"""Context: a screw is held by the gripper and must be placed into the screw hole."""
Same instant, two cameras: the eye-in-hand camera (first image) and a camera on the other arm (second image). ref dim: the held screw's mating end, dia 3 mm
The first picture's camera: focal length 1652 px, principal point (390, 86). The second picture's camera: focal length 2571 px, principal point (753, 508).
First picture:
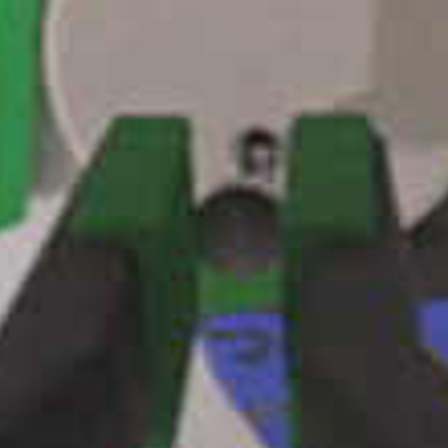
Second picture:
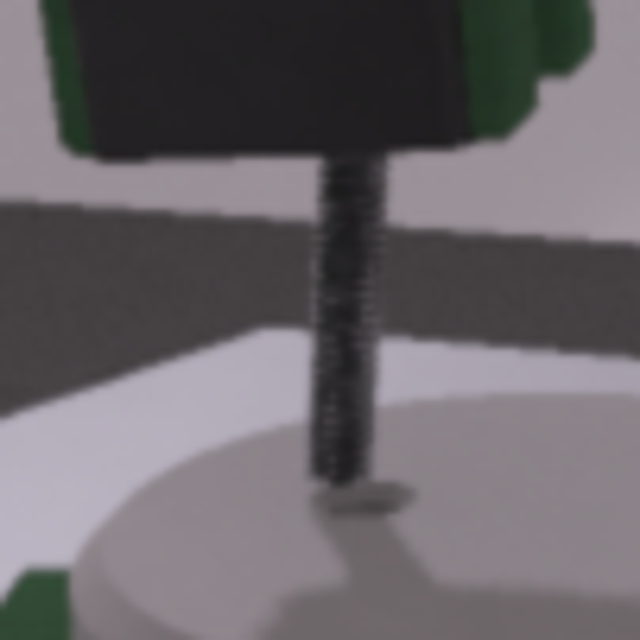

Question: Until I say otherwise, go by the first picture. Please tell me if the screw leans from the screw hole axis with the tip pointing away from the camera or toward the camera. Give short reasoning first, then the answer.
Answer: If it were straight, the screw would be seen about 20° from end-on
It's seen about 14° from end-on
Its back end leans 20 - 14 = 6° toward the camera, so its tip points away from the camera
=> away
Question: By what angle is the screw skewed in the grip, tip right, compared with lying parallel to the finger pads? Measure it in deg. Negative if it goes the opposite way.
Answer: 0
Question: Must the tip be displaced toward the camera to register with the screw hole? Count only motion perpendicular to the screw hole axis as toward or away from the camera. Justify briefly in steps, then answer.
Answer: The first picture: tip at (258, 164), screw hole at (258, 148)
The second picture: tip at (337, 475), screw hole at (363, 498)
Let g be the gap along the axis, d the offset away from the first picture's camera, and s the offset to the right in the first picture
s ≈ 0.3 mm
In the first picture it looks 1.3 mm out along the axis: 0.34 g + 0.94 d = 1.3
In the second picture it looks 1.0 mm out along the axis: 0.94 g + 0.15 d - 0.29 s = 1.0
Solving: g = 1.0 mm, d = 1.0 mm
=> yes
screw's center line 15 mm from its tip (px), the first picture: (245, 213)
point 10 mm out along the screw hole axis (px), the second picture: (351, 266)
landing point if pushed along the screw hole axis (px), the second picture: (339, 498)
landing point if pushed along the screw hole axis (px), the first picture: (259, 160)
